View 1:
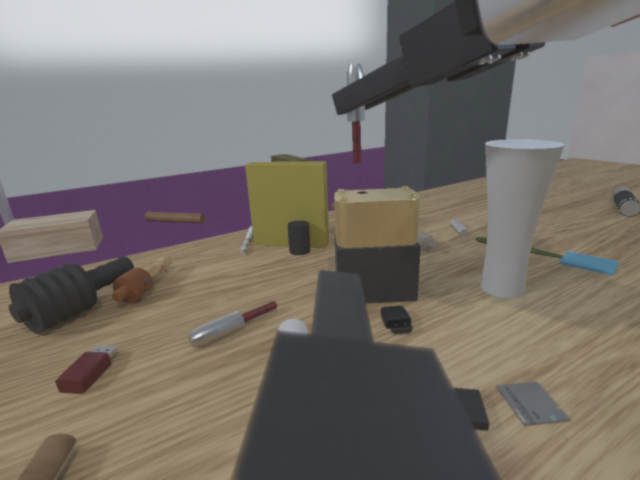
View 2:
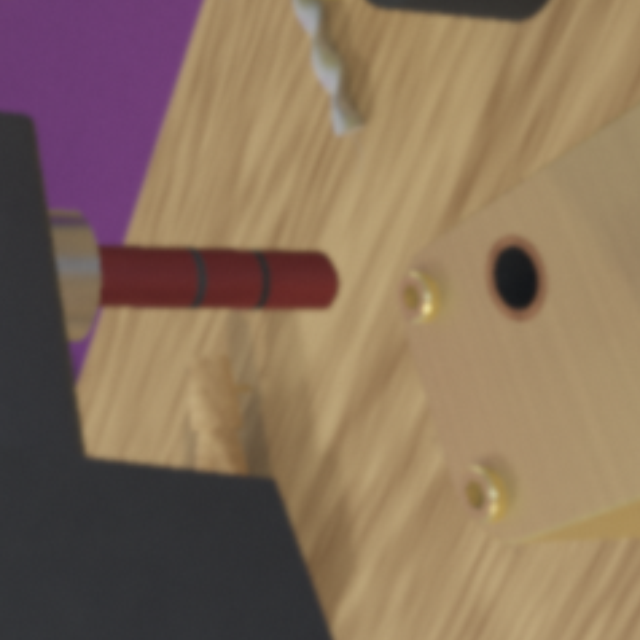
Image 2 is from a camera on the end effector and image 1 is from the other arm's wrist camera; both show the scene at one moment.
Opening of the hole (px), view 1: [362, 192]
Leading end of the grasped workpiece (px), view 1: [357, 163]
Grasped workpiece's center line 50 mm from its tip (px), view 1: [355, 90]
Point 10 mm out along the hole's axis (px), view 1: [362, 179]
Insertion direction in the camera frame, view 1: [0.04, 0.93, 0.36]
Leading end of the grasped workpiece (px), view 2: [327, 280]
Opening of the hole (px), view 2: [515, 277]
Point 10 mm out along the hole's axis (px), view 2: [441, 275]
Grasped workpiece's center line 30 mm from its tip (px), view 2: [73, 275]
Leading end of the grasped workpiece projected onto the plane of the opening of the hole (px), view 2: [495, 285]
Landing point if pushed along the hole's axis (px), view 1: [357, 192]
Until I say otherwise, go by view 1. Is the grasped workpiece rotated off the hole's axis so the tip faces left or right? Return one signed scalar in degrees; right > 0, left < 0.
1
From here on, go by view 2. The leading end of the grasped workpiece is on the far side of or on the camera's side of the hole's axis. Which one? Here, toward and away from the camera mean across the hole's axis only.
Far side
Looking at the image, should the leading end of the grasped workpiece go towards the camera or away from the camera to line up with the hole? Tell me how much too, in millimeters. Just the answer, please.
Towards, 3.3 mm
